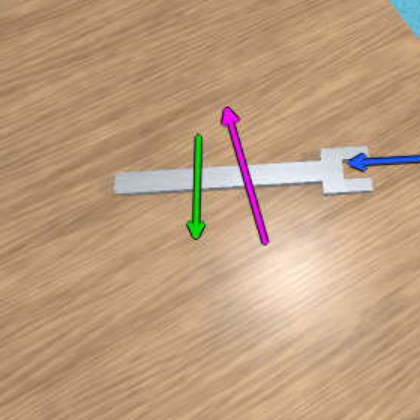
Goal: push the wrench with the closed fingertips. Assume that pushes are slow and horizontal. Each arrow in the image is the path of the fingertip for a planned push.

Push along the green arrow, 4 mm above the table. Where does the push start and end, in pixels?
From (198, 137) to (195, 236)

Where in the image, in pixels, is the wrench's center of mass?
(255, 176)

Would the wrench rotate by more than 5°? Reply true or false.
true
